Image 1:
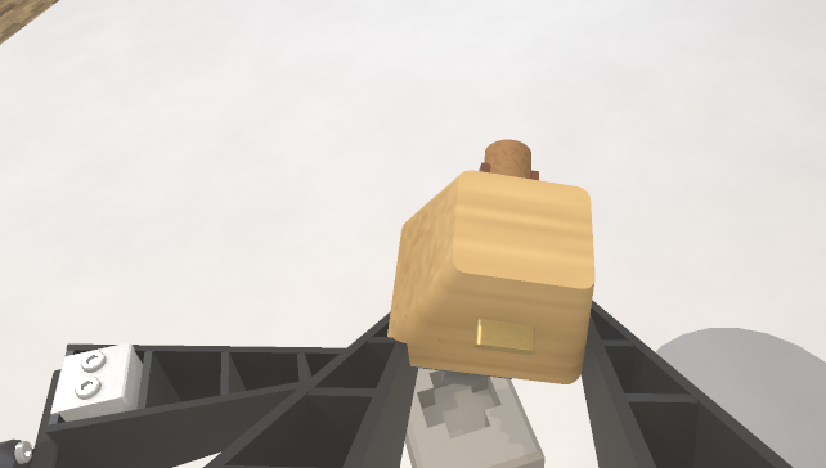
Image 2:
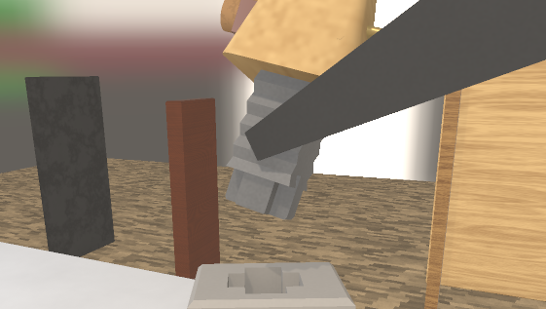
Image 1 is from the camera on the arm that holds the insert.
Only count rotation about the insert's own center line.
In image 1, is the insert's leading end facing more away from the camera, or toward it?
Away
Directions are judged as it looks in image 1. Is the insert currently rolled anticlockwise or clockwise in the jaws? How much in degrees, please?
Clockwise, 2°
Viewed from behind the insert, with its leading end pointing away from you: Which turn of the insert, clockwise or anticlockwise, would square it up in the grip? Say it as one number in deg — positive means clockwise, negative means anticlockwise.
-2
